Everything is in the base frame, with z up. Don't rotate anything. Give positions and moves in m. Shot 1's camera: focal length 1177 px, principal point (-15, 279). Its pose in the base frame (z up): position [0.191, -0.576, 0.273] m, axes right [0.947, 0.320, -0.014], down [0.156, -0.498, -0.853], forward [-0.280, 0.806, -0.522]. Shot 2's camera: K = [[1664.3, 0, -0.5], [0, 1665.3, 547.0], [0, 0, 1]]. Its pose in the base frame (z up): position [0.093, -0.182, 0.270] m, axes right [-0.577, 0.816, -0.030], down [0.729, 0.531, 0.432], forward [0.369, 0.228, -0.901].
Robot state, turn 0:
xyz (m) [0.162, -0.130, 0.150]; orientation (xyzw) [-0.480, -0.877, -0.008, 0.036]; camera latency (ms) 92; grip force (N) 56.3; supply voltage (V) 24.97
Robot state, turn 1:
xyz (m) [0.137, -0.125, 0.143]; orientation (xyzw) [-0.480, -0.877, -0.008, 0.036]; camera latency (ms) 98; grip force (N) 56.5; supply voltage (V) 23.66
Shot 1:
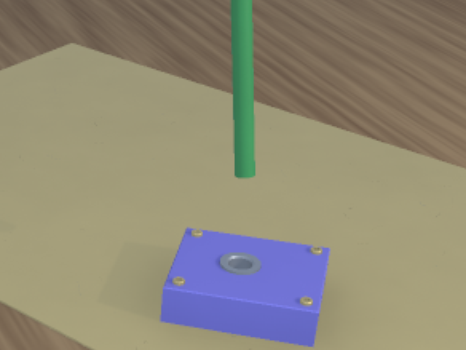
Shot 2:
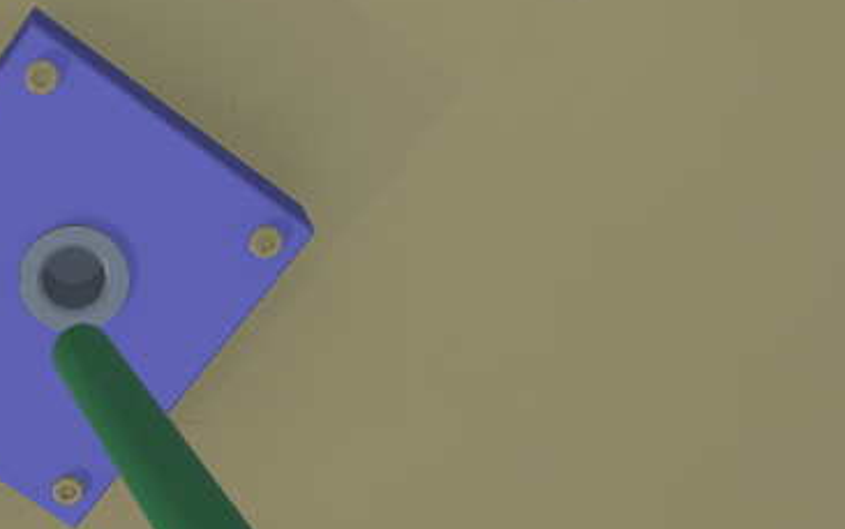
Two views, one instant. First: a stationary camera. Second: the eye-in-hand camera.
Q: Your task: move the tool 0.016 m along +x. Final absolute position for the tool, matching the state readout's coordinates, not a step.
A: [0.153, -0.125, 0.143]

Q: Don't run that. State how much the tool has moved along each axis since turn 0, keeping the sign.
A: [-0.025, 0.005, -0.007]

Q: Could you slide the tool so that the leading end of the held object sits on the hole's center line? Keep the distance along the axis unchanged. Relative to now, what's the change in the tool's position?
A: [0.002, 0.001, 0.000]
